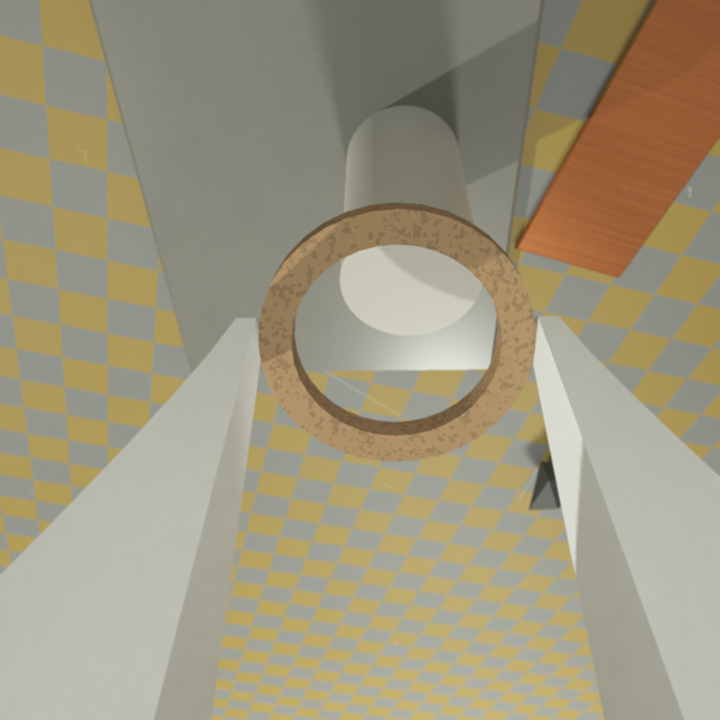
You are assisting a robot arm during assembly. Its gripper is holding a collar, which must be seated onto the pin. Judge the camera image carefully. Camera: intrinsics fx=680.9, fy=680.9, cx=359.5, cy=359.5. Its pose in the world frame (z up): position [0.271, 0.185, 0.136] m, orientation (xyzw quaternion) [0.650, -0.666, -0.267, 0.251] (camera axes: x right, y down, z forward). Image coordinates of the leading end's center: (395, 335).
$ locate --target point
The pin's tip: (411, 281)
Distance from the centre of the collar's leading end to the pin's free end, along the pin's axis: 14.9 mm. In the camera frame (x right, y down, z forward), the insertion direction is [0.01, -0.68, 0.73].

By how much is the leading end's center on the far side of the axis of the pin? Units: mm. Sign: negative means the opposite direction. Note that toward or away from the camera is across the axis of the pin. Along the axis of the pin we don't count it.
-1.6
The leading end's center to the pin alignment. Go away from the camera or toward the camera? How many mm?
Away, 1.6 mm
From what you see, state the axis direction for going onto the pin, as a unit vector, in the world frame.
[0.00, 0.00, -1.00]
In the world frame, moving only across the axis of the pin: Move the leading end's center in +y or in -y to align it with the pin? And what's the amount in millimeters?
-y, 2.9 mm
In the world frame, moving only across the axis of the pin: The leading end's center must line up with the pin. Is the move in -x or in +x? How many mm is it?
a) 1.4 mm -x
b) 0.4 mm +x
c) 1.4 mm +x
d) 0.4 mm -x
a
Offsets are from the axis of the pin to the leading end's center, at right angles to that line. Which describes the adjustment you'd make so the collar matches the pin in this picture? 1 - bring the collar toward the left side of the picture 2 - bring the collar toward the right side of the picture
2
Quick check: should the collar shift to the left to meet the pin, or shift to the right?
It should shift to the right.
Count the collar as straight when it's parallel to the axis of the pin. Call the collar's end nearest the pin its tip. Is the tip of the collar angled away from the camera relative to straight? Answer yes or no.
yes
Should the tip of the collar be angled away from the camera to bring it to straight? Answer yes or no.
no
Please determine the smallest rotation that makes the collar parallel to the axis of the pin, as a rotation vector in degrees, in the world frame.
[0, -17, 0]
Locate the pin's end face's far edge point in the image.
(413, 335)
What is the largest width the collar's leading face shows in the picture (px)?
267 px
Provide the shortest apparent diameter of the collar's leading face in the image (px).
243 px
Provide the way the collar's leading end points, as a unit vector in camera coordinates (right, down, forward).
[0.03, -0.44, 0.90]
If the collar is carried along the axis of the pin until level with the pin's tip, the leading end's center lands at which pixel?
(393, 274)
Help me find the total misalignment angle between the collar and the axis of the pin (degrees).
17°
